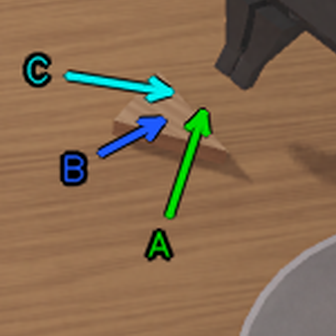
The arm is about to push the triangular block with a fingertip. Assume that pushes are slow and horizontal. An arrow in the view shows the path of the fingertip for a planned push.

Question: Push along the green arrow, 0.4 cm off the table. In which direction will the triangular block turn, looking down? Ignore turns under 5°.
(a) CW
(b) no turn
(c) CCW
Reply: c
